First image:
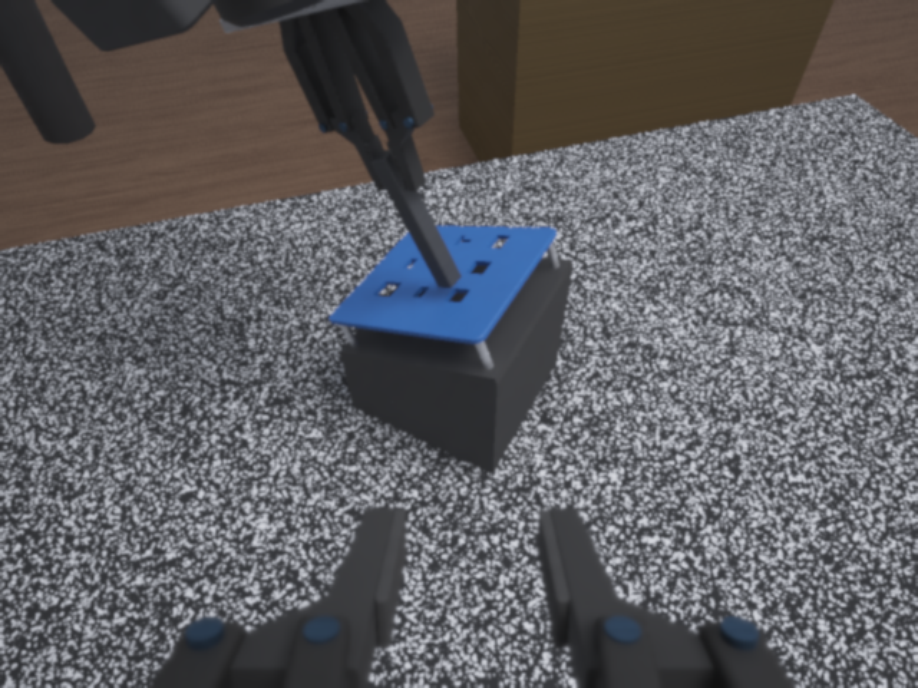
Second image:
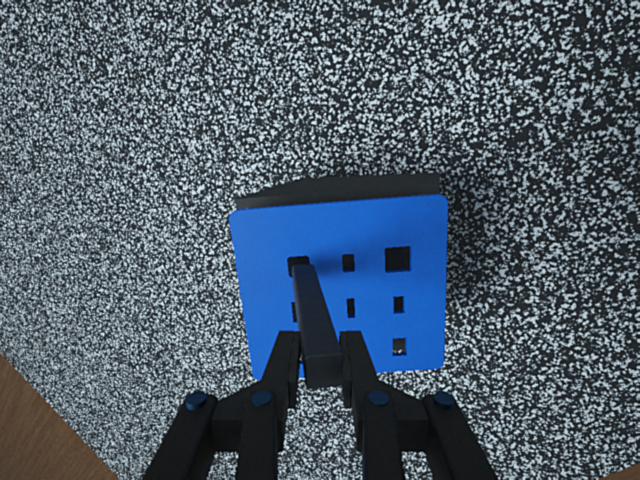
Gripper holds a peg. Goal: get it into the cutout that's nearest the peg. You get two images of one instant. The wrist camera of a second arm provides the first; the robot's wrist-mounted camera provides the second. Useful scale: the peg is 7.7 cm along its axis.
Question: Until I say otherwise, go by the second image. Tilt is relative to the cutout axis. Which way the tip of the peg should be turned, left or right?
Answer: It should be turned to the right.
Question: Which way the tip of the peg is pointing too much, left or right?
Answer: It points too much to the left.
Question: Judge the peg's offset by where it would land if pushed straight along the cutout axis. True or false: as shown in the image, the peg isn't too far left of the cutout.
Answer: True
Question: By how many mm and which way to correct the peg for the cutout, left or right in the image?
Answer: 3 mm left
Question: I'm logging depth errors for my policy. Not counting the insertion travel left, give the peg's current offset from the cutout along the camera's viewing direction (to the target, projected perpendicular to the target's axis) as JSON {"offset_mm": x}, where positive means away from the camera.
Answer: {"offset_mm": 1}
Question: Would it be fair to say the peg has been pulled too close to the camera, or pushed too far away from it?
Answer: pushed
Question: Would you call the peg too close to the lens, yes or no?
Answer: No
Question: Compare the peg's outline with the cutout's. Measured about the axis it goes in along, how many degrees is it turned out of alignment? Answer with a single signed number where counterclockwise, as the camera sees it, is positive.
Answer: -4 degrees
